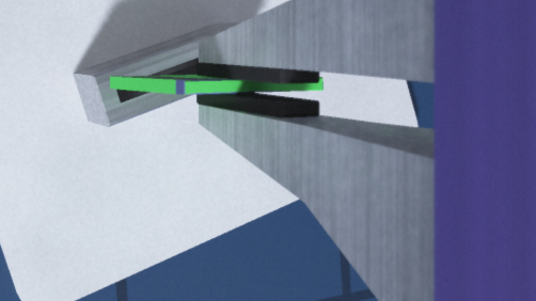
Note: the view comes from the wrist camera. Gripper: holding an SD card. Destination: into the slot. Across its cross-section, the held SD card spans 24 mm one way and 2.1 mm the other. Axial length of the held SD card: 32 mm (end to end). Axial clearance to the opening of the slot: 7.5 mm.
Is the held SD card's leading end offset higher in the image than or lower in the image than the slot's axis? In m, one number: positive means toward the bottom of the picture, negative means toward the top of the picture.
0.0015
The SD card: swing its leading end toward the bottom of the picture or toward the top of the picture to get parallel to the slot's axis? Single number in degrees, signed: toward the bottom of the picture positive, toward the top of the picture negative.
-1
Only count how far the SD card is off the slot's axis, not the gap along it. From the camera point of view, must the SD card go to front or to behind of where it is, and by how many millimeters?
To behind, 3.8 mm
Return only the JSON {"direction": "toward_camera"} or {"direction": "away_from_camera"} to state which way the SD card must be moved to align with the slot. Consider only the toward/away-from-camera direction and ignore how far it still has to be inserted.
{"direction": "away_from_camera"}
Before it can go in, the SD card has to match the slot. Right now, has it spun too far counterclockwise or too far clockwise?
clockwise
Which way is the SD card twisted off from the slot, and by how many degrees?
Clockwise, 18°
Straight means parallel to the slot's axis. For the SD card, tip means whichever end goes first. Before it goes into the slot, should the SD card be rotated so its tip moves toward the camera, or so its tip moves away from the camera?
It should be rotated so its tip moves away from the camera.
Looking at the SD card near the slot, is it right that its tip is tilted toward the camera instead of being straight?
Yes
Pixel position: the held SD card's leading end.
[172, 81]
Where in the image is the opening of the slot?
[178, 73]
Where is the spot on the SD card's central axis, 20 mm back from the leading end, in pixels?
[221, 83]
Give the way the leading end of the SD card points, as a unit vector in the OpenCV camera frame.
[-0.46, 0.02, 0.89]
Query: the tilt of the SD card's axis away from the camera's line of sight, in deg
23 deg
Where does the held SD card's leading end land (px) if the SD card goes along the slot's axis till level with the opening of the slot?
[158, 79]
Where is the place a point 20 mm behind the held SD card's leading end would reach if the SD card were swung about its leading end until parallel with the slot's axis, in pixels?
[216, 86]
